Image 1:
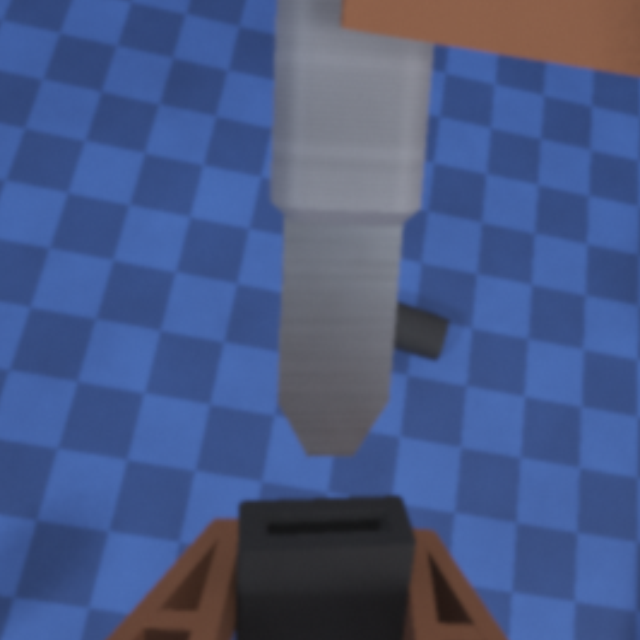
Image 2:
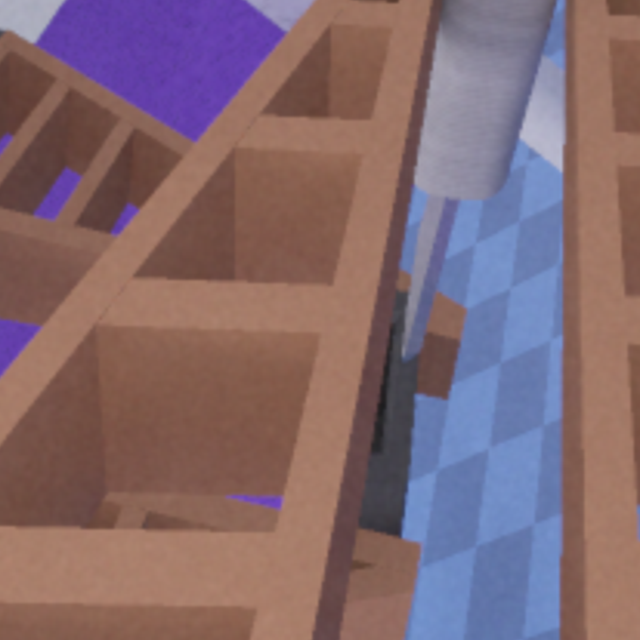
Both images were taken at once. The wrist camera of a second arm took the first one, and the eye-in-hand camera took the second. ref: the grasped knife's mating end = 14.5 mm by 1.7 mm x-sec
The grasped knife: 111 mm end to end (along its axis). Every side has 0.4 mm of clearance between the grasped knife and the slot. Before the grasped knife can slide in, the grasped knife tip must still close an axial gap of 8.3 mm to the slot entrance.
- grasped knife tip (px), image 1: (330, 455)
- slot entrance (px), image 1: (325, 521)
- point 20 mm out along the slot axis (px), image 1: (336, 388)
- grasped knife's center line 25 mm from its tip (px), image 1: (340, 272)
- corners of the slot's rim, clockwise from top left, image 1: (267, 517), (380, 513), (383, 525), (268, 530)
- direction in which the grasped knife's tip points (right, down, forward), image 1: [-0.07, 0.97, 0.25]
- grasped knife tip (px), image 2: (407, 335)
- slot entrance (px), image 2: (379, 378)
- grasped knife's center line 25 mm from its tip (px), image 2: (445, 186)
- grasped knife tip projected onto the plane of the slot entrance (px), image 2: (401, 381)
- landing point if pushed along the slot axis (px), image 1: (326, 507)

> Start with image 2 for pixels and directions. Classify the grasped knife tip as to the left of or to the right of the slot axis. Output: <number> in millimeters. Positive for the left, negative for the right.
-3.0

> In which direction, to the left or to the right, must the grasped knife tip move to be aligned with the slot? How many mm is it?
3.0 mm left

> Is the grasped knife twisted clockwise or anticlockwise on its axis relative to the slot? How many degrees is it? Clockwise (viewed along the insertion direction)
1° clockwise

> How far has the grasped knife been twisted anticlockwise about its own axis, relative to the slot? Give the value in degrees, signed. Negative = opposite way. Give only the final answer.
-1

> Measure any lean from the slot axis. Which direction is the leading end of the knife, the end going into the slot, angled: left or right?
left

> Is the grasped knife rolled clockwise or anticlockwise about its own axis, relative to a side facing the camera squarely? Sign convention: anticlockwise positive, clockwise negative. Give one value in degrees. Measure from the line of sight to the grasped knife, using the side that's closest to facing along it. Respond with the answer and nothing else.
9

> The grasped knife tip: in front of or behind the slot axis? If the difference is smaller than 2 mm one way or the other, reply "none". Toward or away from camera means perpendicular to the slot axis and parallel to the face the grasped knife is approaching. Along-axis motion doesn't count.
none

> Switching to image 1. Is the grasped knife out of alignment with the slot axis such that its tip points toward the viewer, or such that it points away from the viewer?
toward

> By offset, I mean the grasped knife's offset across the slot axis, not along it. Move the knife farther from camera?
No

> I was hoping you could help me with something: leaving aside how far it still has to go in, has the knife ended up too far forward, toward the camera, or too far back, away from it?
back
